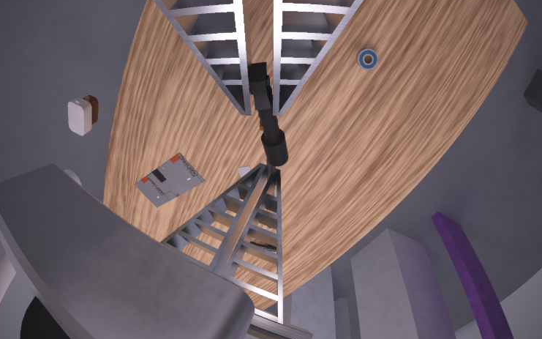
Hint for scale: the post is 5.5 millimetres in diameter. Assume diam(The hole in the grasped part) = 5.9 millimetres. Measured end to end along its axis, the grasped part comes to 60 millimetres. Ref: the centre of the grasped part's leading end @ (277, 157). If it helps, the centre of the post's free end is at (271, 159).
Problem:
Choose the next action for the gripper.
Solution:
Swing the grasped part's rear end 9 deg to the right, pivoting on its leading end. Move the grasped part 4 mm to the left and 1 mm away from the viewer. Then guide it straight on.
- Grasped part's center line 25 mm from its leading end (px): (271, 129)
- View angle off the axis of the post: 32 deg
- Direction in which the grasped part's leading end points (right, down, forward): [0.16, 0.60, 0.79]
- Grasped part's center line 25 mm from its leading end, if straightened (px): (279, 129)
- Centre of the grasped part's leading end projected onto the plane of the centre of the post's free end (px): (277, 161)
